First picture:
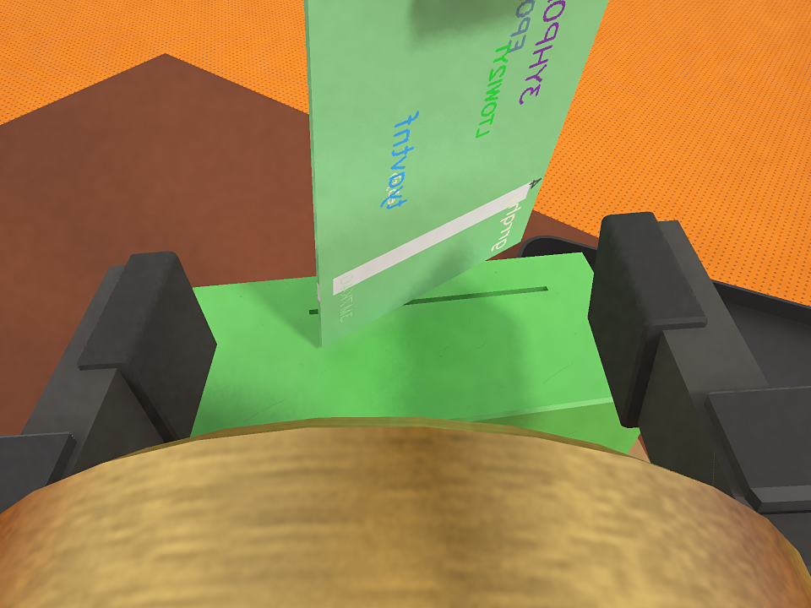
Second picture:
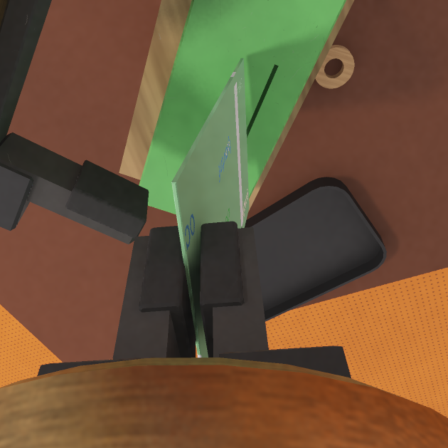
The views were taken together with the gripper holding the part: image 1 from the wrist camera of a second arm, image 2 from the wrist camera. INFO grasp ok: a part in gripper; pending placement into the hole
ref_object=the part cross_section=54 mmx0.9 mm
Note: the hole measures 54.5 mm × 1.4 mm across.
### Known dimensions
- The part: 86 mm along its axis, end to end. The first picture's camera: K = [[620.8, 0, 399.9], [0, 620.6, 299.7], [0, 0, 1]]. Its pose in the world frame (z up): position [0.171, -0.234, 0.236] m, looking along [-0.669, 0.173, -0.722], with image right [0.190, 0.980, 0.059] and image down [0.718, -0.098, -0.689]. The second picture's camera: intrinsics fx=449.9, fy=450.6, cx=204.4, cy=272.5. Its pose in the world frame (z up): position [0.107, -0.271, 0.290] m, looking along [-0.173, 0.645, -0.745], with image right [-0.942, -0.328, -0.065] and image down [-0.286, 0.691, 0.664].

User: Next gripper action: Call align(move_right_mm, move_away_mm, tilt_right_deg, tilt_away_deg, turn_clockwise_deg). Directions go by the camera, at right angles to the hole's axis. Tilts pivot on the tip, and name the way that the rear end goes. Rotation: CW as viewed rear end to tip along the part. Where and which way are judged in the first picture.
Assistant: align(1.3, 0.5, -2, 8, 25)
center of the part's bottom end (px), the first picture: [427, 290]
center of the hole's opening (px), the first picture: [432, 299]
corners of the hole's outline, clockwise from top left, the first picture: [313, 309], [542, 286], [544, 290], [313, 314]
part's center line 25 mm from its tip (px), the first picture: [443, 210]
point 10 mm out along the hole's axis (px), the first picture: [436, 267]
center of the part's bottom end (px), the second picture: [245, 140]
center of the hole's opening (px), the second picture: [244, 139]
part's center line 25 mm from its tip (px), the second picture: [235, 171]
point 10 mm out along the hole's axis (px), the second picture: [244, 152]
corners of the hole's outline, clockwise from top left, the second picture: [273, 67], [277, 68], [220, 198], [217, 197]
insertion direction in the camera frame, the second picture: [0.07, -0.66, 0.74]
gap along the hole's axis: 0.3 cm
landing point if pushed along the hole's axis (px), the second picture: [245, 136]
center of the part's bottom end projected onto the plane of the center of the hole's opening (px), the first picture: [426, 300]
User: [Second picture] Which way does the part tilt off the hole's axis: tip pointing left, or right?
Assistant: right
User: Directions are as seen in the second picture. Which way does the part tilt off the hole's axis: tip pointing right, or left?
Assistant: right
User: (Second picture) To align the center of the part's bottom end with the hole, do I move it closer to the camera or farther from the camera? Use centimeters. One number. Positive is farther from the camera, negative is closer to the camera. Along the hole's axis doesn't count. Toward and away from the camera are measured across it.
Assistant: 0.1
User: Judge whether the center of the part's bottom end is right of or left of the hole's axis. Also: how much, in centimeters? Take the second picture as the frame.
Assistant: 0.1 cm right
